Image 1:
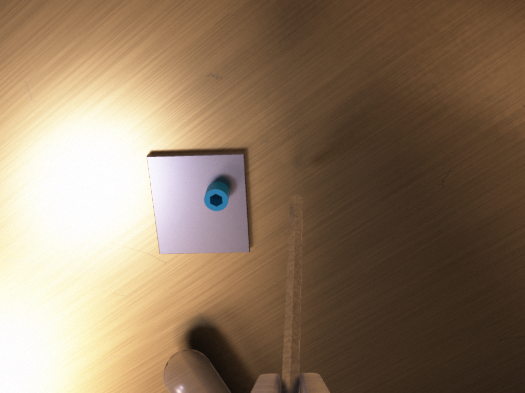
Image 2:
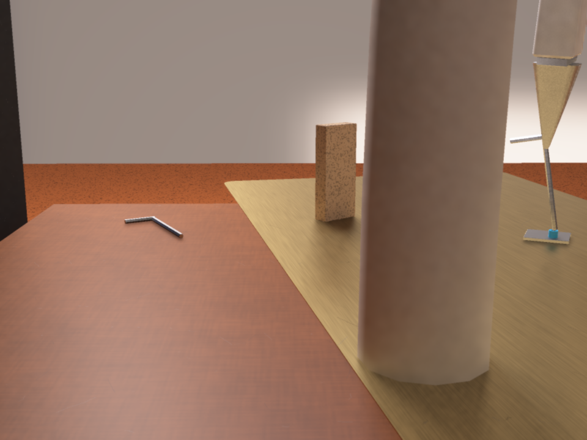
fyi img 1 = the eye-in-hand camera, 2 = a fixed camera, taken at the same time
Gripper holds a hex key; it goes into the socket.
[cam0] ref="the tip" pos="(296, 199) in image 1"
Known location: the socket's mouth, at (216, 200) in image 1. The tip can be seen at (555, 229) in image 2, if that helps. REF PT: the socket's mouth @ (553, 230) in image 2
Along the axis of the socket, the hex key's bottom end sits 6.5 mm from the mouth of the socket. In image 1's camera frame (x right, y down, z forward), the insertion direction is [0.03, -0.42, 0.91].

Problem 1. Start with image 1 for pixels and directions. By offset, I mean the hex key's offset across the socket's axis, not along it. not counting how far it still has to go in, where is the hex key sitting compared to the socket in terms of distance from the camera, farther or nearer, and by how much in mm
nearer, 6.5 mm
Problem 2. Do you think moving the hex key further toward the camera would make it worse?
Yes
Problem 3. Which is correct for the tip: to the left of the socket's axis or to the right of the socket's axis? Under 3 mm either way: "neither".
Right
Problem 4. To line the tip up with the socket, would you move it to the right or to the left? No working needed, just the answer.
Left
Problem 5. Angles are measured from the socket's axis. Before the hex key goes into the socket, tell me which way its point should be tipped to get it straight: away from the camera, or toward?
Away
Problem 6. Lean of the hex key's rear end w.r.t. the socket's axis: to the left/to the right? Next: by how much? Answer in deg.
Left, 0.8 degrees
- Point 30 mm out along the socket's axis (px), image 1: (204, 245)
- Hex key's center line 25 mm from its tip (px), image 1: (294, 251)
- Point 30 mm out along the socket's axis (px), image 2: (556, 196)
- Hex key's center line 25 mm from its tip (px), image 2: (551, 200)
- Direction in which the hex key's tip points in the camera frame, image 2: [0.15, 0.98, 0.12]
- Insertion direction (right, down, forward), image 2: [0.00, 0.97, 0.23]
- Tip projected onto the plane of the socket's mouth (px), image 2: (554, 237)
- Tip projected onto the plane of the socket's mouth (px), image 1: (296, 190)
